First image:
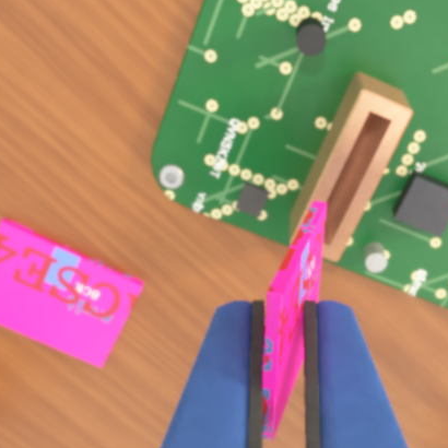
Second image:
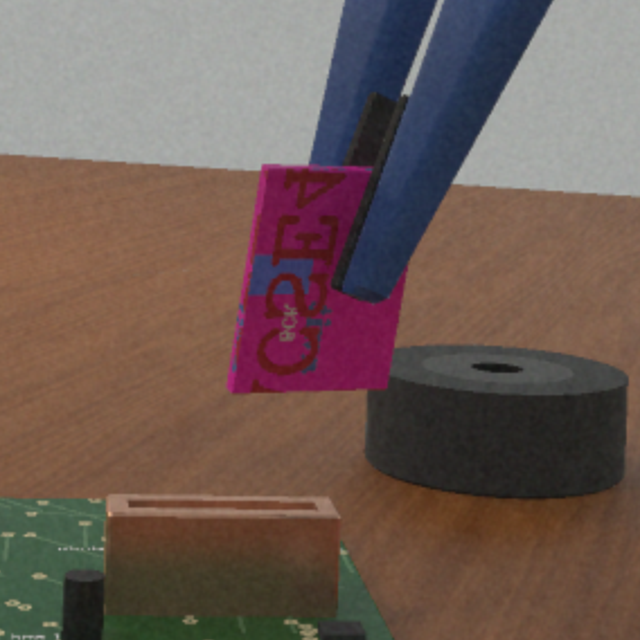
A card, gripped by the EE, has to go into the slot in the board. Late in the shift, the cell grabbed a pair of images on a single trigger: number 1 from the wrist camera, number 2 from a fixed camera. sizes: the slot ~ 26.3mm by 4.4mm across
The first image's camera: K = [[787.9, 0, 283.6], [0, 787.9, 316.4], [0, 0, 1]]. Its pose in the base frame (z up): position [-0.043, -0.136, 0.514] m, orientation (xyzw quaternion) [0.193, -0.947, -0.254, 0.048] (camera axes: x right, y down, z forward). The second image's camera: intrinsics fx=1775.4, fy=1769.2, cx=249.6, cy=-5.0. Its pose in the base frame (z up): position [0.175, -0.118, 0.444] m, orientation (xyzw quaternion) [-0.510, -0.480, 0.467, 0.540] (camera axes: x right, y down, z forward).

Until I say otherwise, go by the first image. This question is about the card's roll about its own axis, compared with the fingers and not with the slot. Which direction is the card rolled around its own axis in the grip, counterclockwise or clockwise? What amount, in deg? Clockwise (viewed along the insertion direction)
3° clockwise
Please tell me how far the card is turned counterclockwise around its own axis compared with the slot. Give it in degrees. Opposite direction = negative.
19
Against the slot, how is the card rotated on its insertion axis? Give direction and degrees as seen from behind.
Anticlockwise 19°
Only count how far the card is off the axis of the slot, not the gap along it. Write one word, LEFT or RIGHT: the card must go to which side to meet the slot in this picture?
RIGHT
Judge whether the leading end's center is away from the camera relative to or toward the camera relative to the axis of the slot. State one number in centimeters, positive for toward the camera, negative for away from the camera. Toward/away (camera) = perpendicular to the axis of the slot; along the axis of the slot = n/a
-0.81
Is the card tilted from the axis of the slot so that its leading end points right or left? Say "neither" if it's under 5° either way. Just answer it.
right
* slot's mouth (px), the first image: (348, 181)
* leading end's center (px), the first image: (314, 266)
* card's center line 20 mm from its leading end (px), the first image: (289, 326)
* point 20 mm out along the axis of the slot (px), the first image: (356, 225)
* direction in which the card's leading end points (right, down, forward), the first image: [0.22, -0.49, 0.84]
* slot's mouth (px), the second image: (222, 504)
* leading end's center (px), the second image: (307, 389)
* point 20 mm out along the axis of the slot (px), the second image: (228, 360)
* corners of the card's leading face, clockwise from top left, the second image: (225, 388), (379, 383), (386, 389), (232, 394)
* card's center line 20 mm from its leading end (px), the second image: (330, 252)
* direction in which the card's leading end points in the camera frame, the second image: [-0.15, 0.97, 0.17]
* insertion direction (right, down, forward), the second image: [-0.04, 1.00, -0.02]
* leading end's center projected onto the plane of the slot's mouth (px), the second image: (302, 510)
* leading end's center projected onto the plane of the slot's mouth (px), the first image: (312, 227)
